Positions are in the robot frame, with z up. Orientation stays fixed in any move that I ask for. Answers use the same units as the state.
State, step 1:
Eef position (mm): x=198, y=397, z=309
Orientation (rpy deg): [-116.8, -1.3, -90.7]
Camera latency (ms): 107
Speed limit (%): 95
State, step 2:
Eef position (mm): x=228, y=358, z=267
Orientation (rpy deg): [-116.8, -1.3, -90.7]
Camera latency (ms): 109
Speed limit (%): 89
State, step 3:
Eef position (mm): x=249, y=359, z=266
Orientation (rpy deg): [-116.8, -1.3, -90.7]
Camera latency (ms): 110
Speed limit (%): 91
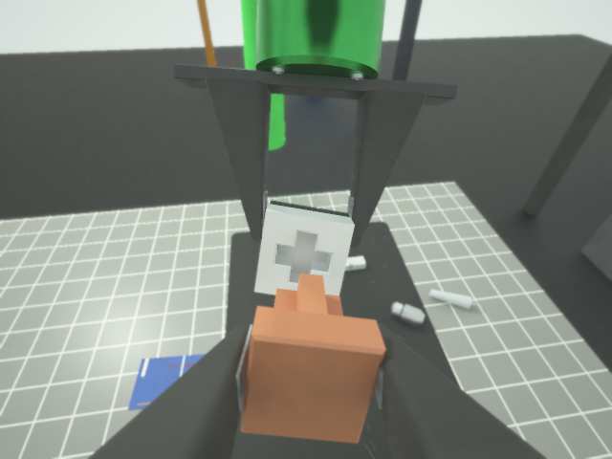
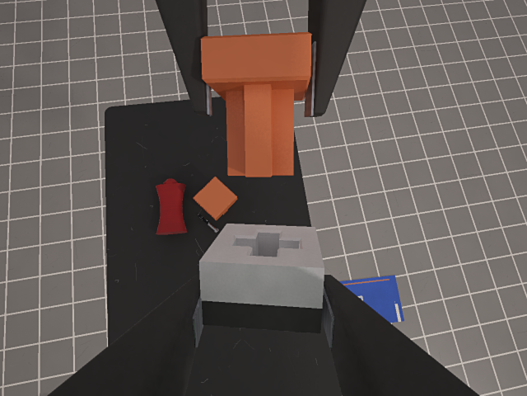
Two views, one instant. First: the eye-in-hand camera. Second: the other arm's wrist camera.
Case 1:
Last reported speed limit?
91%
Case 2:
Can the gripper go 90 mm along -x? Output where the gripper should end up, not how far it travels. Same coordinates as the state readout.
x=159, y=359, z=266
